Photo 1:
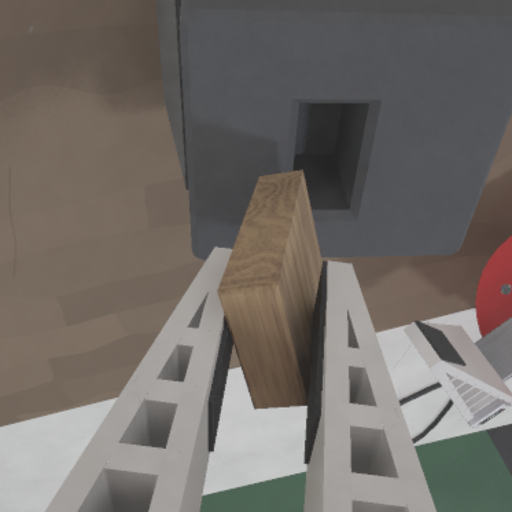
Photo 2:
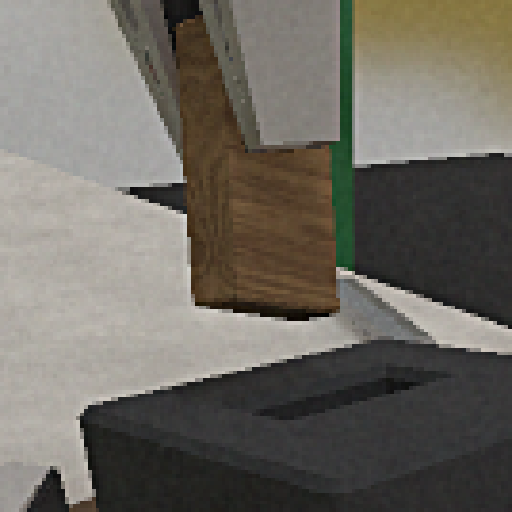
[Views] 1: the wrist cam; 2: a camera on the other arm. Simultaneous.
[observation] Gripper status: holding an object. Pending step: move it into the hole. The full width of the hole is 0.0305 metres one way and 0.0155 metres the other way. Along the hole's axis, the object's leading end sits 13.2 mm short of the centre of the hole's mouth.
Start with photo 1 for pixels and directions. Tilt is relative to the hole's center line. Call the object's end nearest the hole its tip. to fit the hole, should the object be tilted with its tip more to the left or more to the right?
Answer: left
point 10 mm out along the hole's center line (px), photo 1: (334, 192)
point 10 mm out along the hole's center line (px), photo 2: (334, 329)
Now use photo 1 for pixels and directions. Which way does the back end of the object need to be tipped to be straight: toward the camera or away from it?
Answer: The back end needs to be tipped away from the camera.
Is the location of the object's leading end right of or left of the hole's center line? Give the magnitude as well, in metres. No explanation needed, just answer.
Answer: left, 0.010 m
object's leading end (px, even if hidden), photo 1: (292, 222)
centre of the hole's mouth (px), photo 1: (327, 165)
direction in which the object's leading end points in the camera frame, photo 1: [0.12, -0.50, 0.86]
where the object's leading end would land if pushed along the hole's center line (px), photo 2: (280, 390)
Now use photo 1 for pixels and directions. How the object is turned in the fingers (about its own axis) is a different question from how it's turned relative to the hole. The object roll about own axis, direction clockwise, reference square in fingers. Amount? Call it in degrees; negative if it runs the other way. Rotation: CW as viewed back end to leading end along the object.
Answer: -18
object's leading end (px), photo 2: (269, 311)
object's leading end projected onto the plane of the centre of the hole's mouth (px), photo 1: (286, 185)
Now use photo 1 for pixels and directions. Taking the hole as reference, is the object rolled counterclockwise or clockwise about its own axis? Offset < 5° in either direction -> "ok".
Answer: counterclockwise
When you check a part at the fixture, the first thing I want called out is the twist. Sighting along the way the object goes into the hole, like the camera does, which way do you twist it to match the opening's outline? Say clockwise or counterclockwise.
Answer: clockwise
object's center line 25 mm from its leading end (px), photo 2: (259, 157)
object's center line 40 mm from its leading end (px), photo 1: (268, 337)
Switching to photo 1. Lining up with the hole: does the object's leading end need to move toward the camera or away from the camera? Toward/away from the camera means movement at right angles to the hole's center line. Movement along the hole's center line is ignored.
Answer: toward
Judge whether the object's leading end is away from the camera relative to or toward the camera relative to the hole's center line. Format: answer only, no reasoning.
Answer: away
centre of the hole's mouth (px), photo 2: (341, 389)
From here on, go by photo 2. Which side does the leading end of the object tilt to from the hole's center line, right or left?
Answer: left
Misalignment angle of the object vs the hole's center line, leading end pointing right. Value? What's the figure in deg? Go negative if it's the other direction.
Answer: -3
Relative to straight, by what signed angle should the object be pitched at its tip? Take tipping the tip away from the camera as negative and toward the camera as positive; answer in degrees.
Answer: -18°
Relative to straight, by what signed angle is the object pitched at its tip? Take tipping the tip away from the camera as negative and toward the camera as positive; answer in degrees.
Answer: +18°
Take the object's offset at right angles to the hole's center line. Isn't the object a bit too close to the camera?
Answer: No
